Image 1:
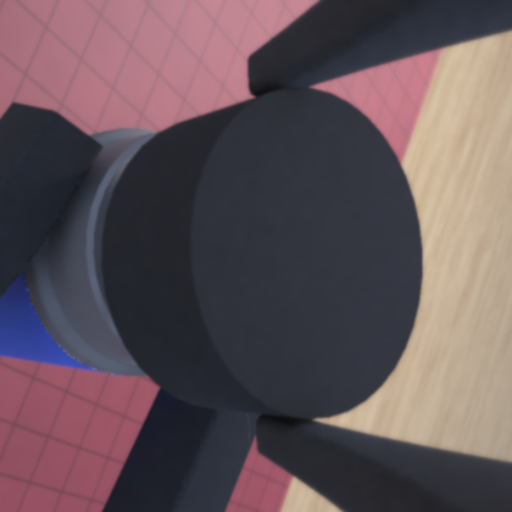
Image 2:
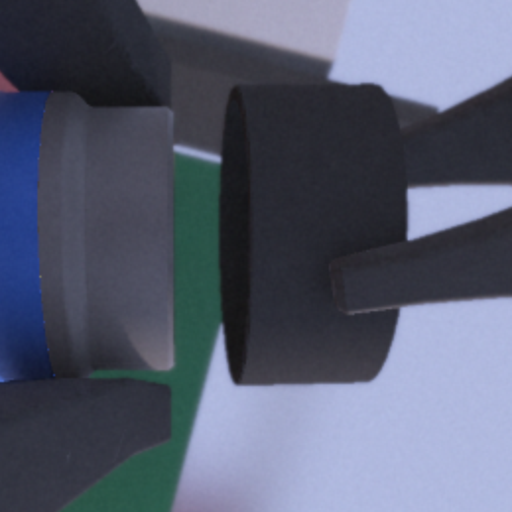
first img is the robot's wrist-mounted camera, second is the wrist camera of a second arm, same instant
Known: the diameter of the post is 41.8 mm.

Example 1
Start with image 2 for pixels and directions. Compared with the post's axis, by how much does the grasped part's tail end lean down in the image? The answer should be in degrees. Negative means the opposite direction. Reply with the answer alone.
-1.0
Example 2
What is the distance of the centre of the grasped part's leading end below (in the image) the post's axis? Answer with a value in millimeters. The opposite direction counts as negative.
0
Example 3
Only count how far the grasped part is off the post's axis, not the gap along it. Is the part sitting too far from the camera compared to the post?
No
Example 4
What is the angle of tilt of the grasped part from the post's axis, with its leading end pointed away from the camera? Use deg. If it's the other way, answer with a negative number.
-2.8
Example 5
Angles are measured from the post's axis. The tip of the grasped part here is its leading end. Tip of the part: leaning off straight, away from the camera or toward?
Toward
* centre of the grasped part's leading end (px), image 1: (224, 264)
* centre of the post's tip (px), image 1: (193, 251)
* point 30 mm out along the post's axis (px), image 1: (321, 245)
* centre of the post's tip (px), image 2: (173, 242)
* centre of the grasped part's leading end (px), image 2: (232, 240)
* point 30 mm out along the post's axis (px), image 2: (355, 243)
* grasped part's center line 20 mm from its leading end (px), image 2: (354, 238)
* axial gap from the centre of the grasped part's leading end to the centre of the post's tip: 9 mm
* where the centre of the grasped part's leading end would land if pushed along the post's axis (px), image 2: (173, 240)
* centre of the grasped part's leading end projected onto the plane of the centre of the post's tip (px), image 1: (188, 264)
